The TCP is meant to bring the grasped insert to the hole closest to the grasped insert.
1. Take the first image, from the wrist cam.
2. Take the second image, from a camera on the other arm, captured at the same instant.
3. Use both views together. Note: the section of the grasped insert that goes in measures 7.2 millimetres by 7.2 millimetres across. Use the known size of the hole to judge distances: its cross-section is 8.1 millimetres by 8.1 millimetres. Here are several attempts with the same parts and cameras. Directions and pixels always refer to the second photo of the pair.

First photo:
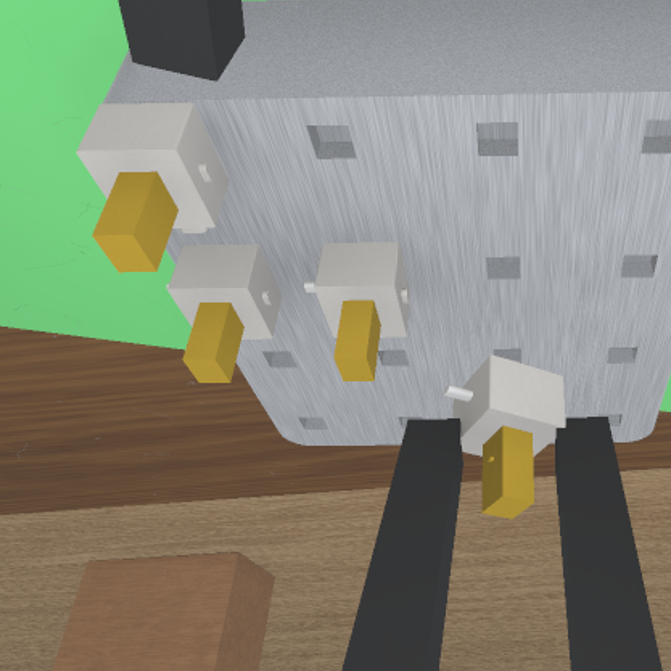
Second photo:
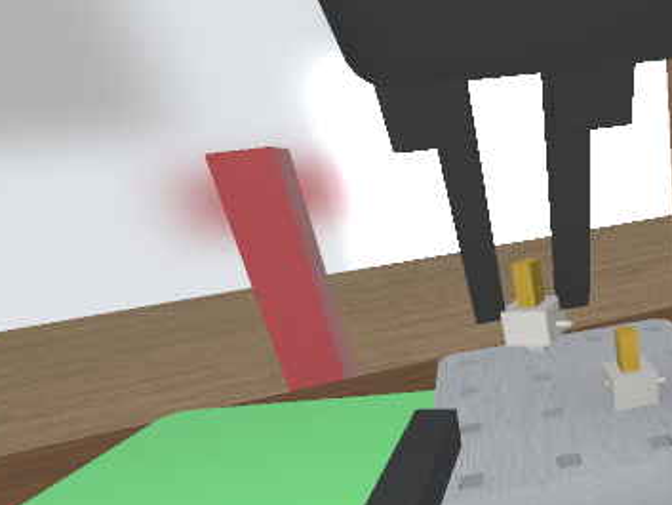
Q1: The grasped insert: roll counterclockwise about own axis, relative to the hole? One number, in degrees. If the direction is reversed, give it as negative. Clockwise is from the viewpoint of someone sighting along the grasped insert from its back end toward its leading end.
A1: -29
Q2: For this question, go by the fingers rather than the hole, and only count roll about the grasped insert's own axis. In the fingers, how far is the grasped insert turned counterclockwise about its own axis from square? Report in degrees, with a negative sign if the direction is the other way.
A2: -29
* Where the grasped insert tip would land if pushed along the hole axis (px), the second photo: [548, 408]
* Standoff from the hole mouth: 26.1 mm

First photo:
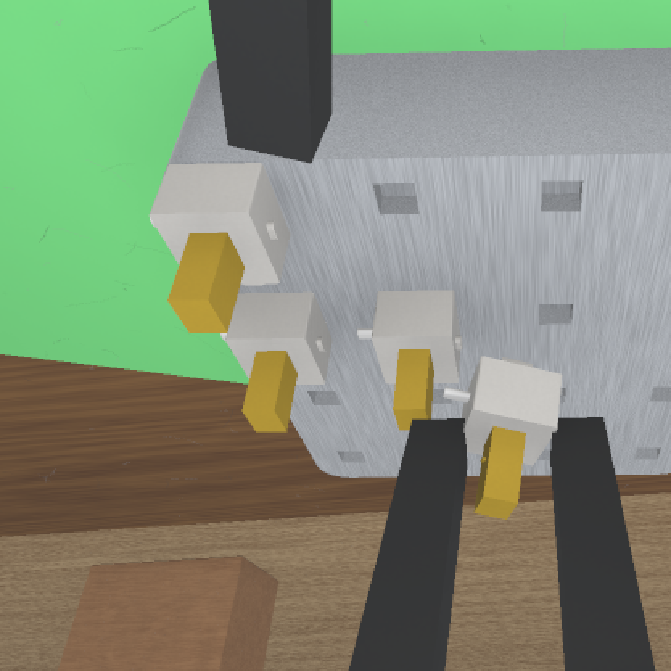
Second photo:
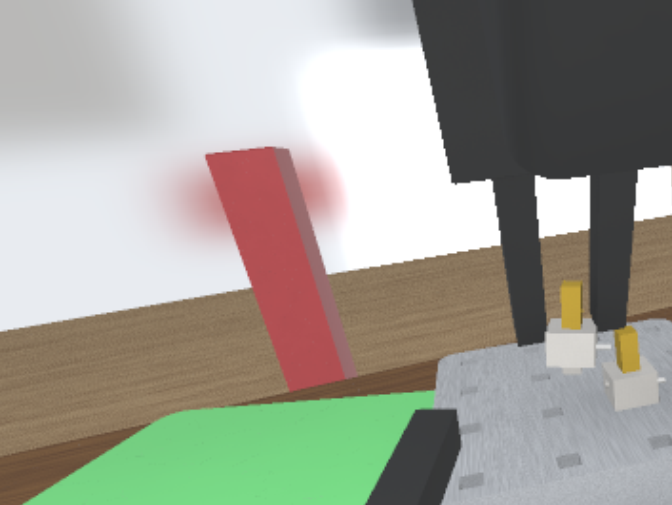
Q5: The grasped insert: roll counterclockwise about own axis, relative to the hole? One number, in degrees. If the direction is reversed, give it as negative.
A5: -15
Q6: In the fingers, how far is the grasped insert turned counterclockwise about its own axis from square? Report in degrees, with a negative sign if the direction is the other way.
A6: -15
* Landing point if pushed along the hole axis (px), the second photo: [578, 410]
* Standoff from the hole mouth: 17.1 mm

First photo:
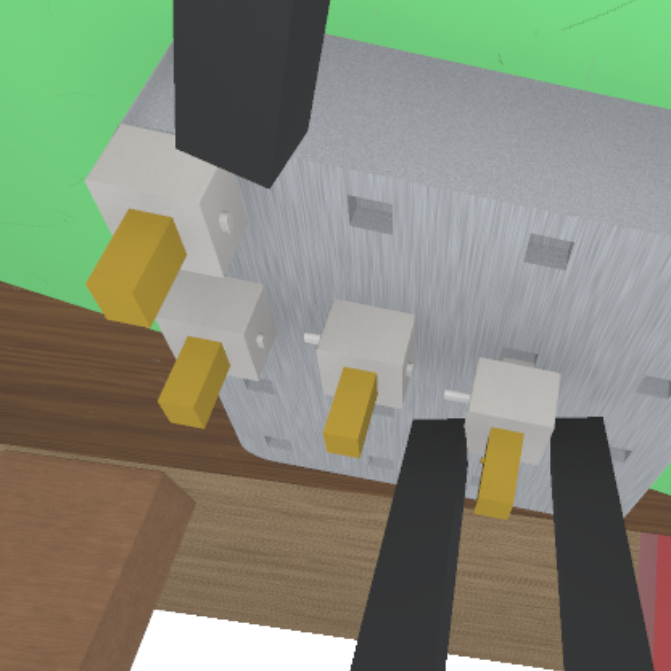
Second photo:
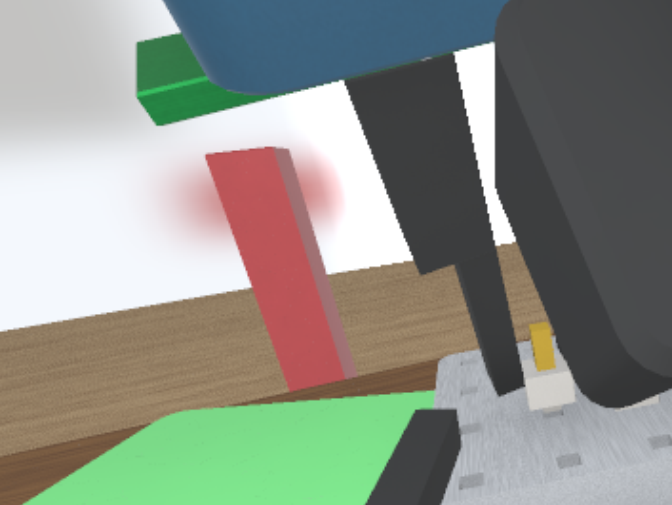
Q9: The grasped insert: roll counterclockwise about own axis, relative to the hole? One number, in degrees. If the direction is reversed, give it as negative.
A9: 0
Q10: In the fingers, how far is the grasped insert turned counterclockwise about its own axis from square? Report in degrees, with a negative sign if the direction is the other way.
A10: -9
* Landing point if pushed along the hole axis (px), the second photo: [552, 412]
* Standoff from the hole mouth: 2.1 mm

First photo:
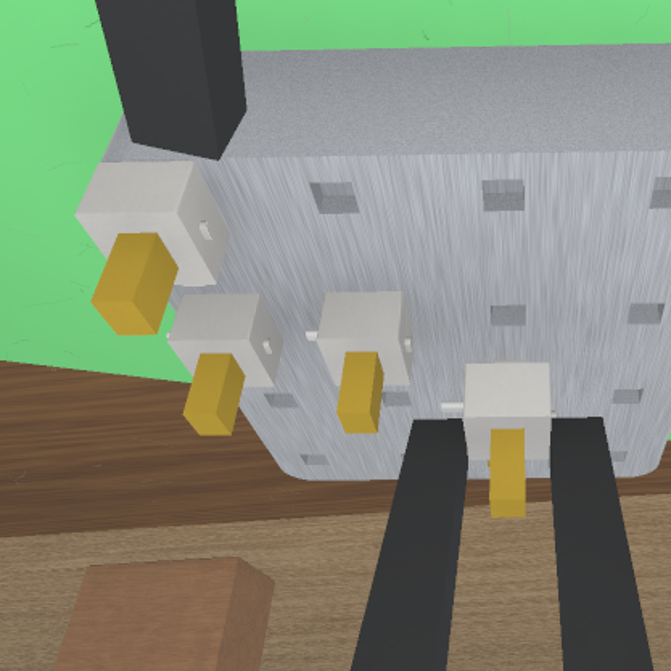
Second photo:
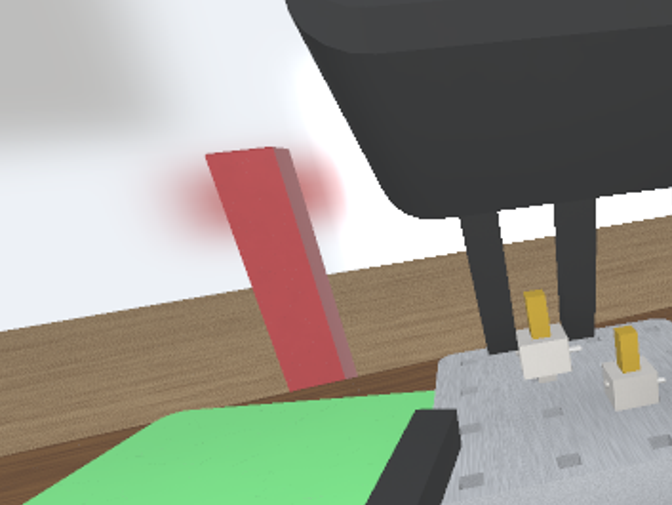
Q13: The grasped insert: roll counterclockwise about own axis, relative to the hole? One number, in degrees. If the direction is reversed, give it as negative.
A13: 0
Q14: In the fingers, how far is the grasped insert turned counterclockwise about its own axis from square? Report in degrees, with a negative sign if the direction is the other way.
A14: 0
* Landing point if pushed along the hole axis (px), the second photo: [552, 412]
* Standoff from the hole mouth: 14.9 mm

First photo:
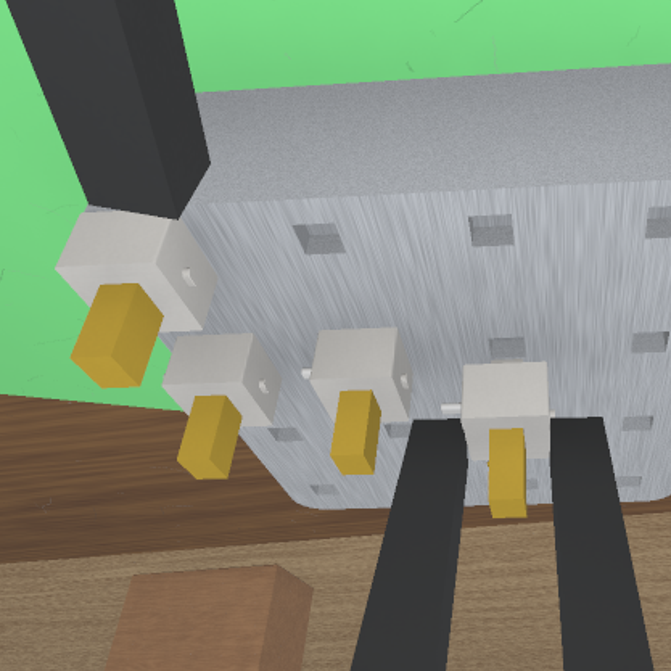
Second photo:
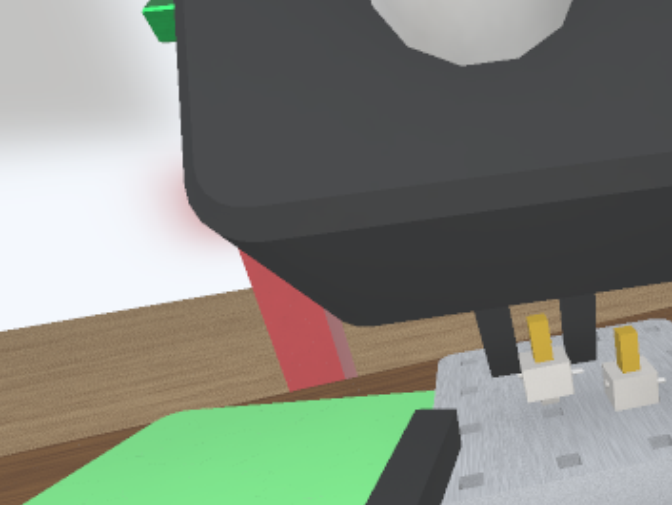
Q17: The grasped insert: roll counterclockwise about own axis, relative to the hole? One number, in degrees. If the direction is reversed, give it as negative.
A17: 0
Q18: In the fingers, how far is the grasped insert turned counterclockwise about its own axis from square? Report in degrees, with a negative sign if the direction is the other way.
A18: 3
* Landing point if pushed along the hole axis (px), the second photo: [551, 412]
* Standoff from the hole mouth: 5.5 mm
